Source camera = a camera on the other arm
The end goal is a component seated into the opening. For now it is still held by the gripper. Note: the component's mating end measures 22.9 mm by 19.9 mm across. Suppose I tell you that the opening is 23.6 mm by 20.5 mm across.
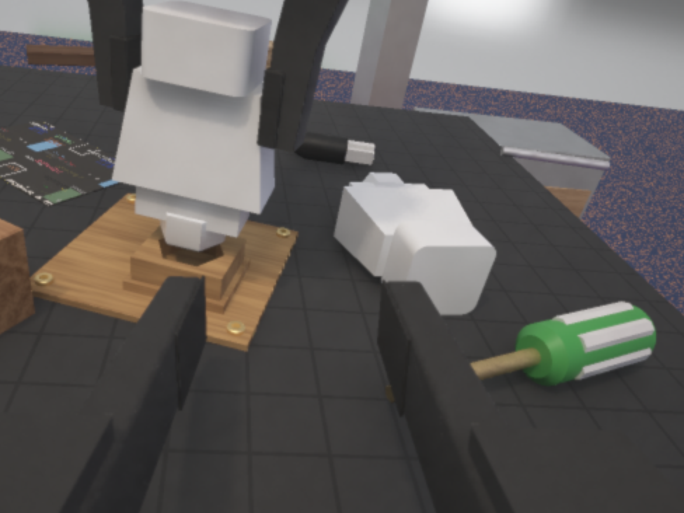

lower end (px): x=192, y=234
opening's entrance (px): x=191, y=247
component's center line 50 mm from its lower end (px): x=204, y=85
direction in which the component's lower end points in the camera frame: [-0.15, 0.83, 0.53]
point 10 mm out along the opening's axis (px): x=192, y=221
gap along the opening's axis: 3 mm
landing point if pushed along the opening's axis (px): x=191, y=242
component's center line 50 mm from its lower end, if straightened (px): x=199, y=85
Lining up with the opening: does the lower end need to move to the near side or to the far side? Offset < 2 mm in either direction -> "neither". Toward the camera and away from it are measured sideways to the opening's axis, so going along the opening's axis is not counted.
near side
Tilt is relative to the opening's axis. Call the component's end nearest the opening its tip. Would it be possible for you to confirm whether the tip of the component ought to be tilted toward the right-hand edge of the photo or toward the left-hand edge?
It ought to be tilted toward the right-hand edge.
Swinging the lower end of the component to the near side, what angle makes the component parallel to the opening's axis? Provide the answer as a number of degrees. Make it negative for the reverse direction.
-1
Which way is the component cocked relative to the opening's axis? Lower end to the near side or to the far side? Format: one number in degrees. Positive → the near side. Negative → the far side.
1
